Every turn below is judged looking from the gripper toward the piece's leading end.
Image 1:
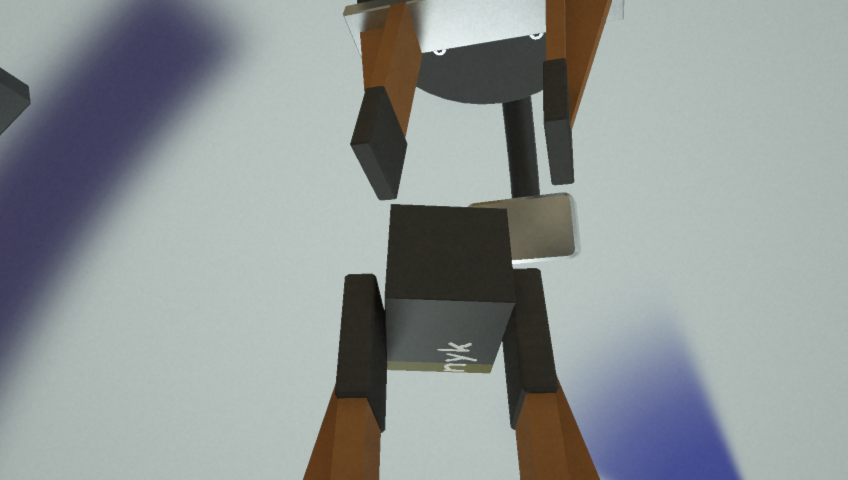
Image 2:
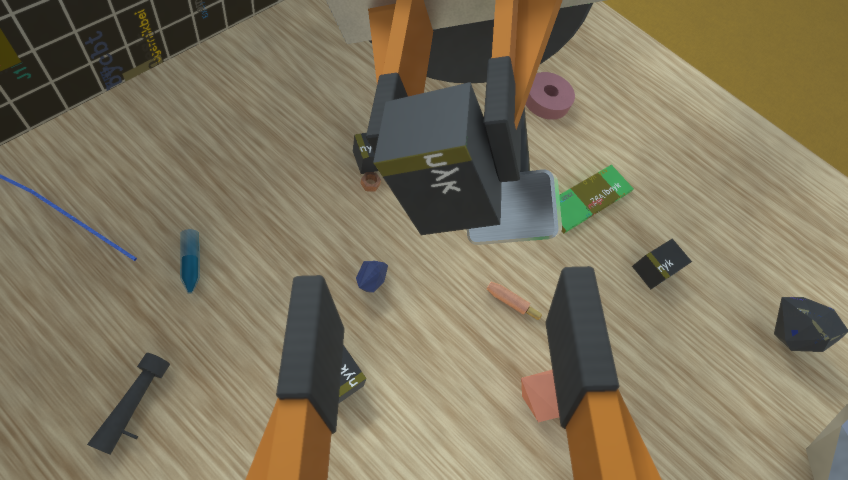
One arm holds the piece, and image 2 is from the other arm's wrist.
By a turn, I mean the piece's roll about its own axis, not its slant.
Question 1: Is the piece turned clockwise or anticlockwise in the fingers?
Clockwise
